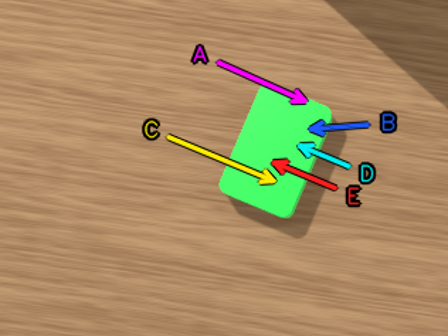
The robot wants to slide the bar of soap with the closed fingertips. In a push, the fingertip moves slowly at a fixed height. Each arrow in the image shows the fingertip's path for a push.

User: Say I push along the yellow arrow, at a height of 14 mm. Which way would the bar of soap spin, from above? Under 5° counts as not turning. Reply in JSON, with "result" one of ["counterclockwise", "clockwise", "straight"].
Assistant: {"result": "counterclockwise"}
